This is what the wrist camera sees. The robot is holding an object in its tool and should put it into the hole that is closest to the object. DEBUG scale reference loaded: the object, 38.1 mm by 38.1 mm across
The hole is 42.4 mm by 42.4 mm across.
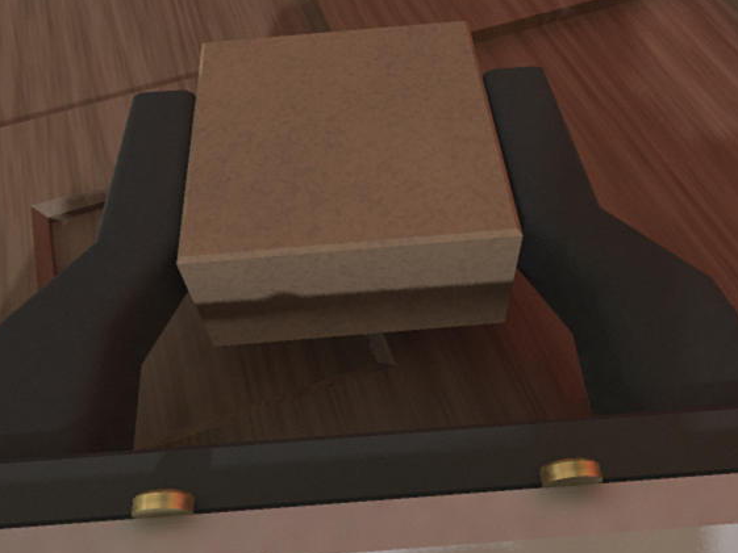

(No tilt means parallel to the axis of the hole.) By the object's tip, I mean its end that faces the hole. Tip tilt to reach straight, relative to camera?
3° away from the camera.

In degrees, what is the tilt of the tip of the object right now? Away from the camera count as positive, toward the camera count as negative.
-3°

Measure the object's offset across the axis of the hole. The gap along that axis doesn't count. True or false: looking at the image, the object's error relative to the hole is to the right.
True

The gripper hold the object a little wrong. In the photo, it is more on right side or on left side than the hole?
Right side

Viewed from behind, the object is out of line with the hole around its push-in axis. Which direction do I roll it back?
Counterclockwise
